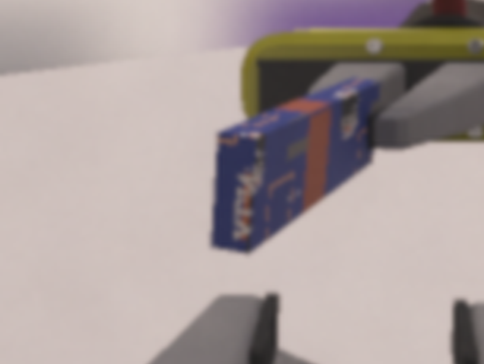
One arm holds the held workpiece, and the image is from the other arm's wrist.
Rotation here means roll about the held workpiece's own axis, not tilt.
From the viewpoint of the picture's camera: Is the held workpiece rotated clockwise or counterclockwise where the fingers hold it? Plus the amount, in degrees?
Clockwise, 6.0 degrees
